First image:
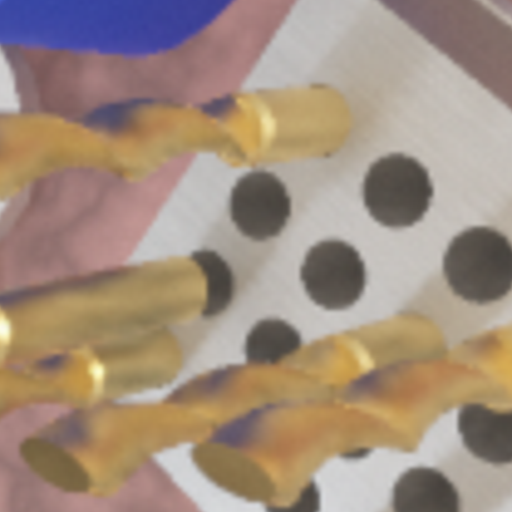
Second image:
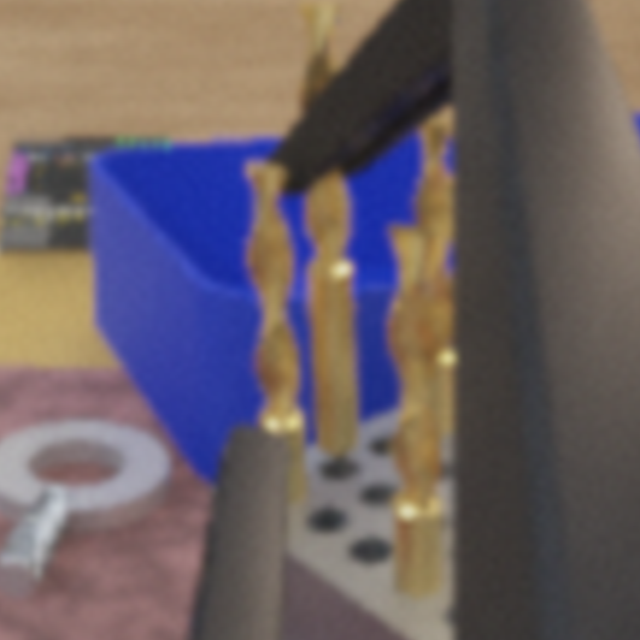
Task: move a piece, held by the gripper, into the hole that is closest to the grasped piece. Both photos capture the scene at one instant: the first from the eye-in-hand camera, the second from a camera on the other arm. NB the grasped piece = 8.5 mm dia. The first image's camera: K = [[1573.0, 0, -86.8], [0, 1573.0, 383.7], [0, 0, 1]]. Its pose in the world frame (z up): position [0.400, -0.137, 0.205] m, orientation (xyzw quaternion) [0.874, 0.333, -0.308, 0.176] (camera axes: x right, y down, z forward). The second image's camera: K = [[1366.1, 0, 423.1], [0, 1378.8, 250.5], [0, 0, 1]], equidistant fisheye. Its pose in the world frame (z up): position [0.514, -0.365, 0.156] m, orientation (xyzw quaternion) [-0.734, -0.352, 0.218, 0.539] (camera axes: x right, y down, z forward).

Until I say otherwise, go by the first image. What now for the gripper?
It's lined up and straight, so guide it straight in.
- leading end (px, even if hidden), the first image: (183, 288)
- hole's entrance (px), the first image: (205, 283)
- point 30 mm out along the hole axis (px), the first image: (56, 316)
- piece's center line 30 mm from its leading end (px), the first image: (29, 322)
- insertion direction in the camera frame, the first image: [0.70, -0.17, 0.70]
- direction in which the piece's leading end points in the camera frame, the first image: [0.70, -0.17, 0.70]
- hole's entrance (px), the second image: (339, 468)
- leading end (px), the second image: (338, 447)
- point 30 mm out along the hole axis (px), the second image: (332, 331)
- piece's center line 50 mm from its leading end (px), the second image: (326, 207)
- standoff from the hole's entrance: 4.9 mm
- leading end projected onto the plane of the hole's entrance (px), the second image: (339, 468)
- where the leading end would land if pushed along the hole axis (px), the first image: (205, 283)
